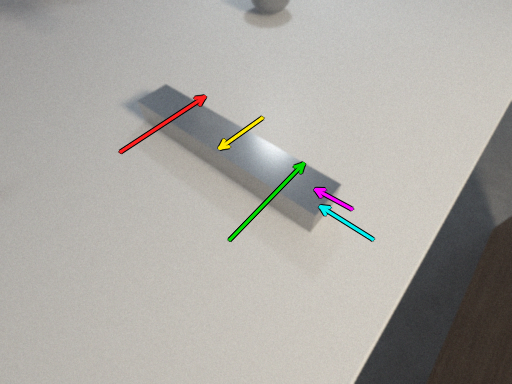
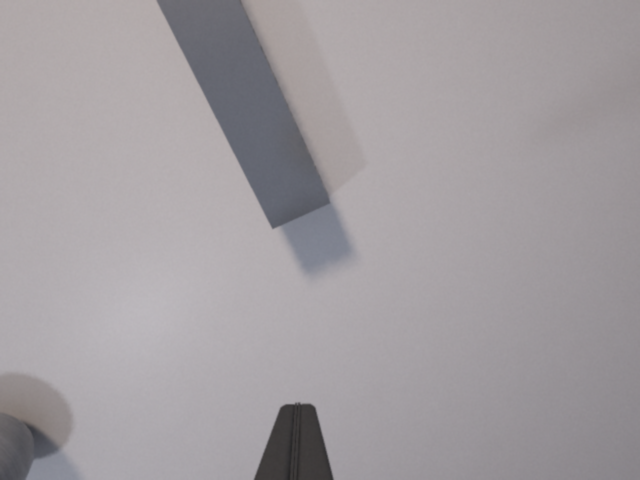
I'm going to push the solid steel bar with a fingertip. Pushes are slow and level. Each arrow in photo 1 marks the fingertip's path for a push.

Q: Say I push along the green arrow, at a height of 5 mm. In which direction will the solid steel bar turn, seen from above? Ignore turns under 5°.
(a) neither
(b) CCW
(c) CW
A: b
